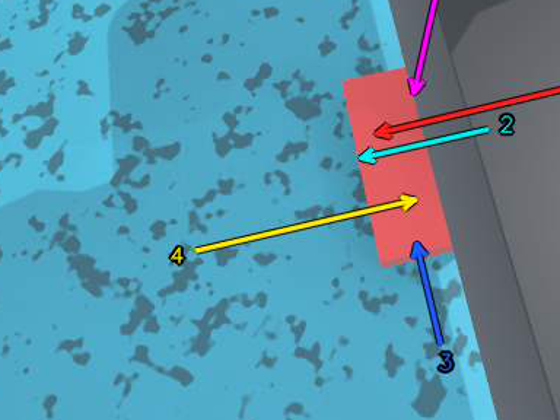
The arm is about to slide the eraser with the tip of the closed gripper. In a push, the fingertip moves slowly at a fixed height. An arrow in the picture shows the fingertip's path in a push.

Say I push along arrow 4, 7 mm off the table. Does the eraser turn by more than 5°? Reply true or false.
true
